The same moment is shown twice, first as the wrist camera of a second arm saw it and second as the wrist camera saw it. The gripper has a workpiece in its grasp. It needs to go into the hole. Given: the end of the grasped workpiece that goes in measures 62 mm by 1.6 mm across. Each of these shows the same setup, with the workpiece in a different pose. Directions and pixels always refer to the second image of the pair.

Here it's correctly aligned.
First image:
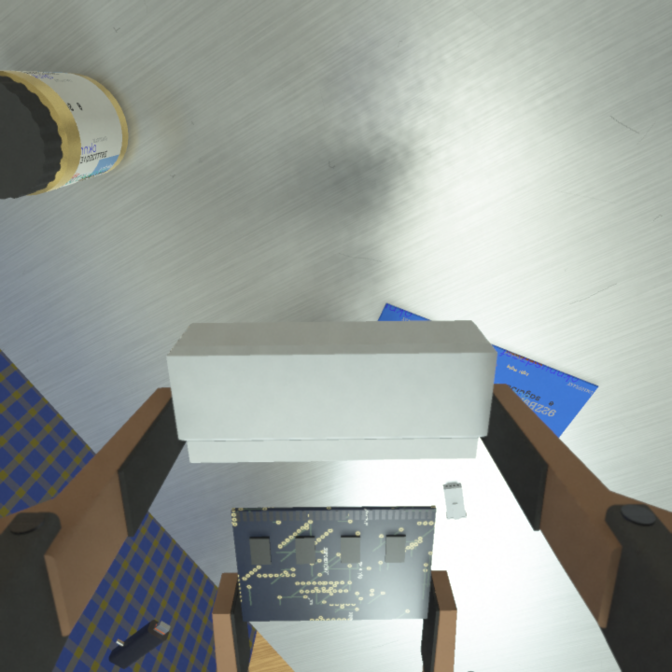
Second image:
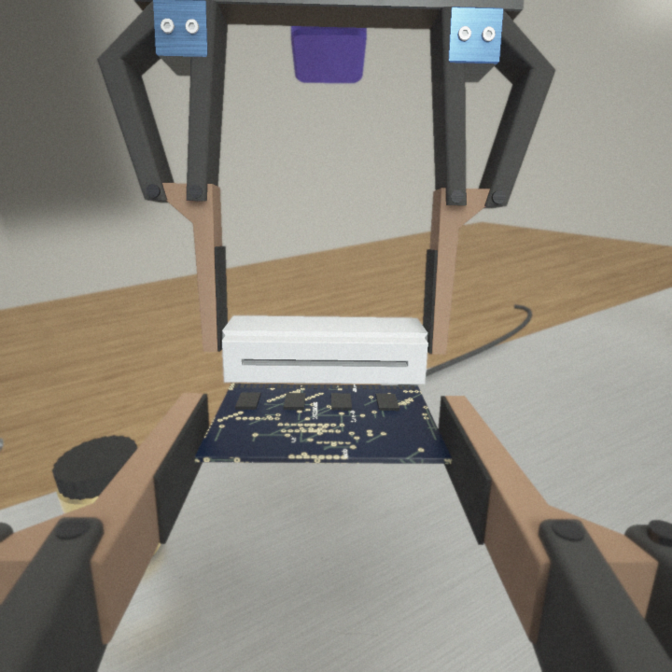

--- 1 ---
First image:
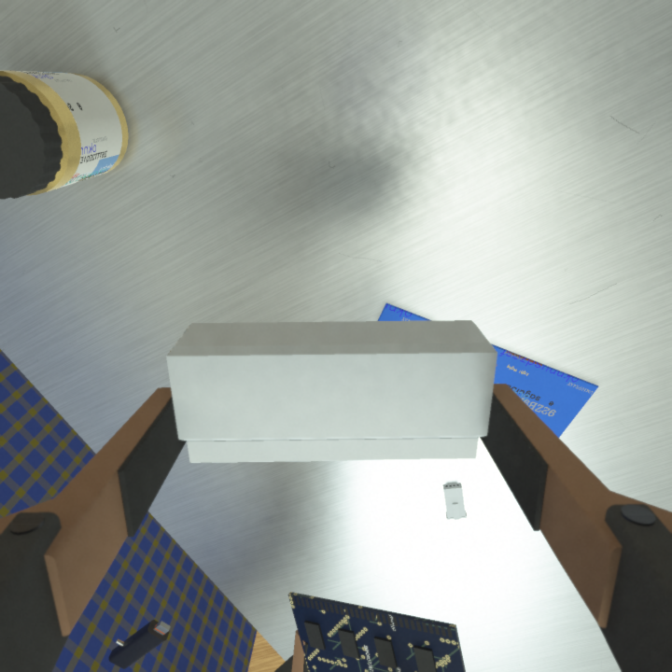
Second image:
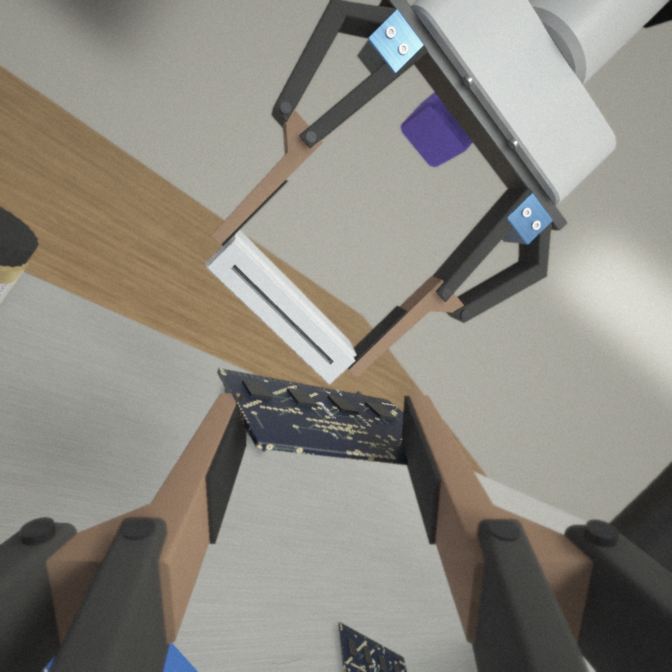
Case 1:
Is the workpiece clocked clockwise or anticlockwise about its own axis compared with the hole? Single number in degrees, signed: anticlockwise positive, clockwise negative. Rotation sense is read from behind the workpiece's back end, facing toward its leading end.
27
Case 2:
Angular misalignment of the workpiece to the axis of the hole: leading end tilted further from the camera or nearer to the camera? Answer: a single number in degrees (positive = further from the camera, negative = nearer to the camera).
-3
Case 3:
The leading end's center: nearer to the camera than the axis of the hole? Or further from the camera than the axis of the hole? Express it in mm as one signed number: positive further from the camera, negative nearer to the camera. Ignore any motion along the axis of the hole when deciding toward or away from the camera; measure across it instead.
8
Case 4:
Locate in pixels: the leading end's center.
(309,387)

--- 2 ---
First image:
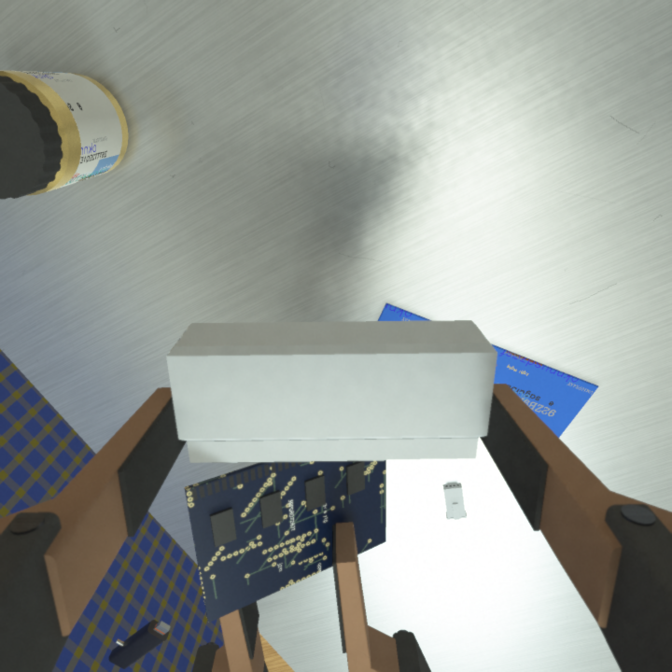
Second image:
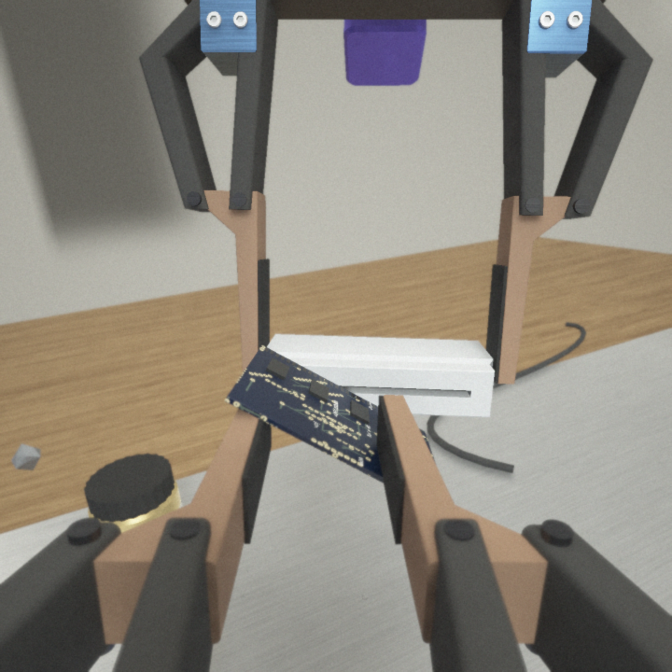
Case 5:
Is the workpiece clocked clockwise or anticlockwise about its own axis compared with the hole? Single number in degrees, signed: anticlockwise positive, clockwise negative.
-28
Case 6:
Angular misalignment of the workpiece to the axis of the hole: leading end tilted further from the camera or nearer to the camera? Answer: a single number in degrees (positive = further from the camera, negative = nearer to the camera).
1
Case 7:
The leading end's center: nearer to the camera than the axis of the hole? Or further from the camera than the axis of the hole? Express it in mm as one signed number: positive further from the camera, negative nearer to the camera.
-1
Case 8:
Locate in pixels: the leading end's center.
(343,390)

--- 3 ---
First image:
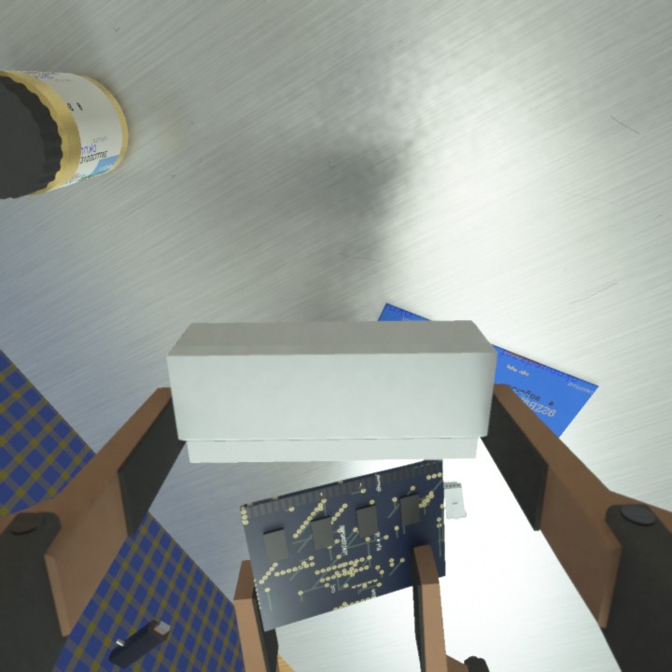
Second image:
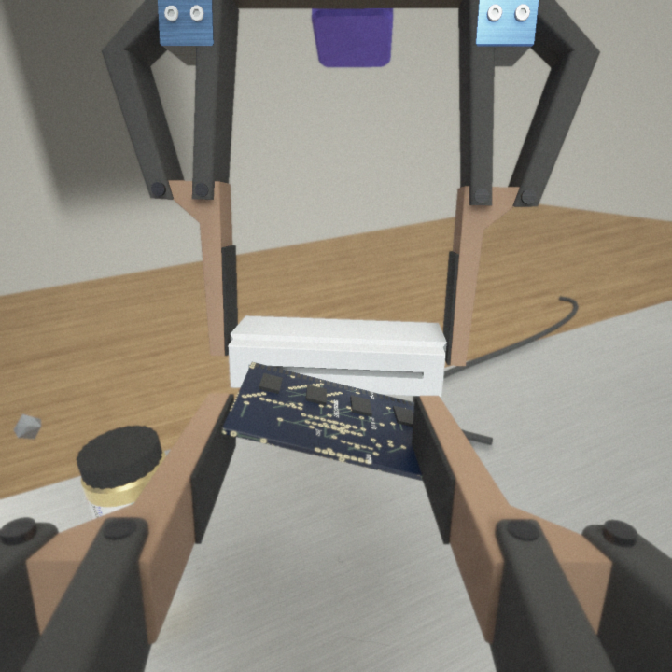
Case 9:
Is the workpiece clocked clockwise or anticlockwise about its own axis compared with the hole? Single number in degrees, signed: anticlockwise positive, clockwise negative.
-14
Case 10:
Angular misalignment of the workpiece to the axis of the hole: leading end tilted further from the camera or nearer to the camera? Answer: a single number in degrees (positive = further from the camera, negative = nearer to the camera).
3
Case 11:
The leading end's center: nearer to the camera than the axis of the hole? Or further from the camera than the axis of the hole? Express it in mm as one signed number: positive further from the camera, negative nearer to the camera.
-1
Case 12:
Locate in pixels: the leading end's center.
(342,386)
